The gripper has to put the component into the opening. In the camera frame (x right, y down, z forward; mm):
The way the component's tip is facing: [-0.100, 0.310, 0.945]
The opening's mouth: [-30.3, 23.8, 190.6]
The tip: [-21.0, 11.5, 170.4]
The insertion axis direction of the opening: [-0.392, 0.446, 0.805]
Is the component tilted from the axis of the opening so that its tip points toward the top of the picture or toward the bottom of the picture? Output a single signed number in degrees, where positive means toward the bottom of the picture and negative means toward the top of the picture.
-11
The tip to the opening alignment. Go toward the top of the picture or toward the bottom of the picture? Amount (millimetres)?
Down, 1 mm
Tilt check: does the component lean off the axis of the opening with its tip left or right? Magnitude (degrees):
Right, 17 deg
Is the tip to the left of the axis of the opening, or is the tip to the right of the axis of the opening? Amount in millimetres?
Left, 1 mm
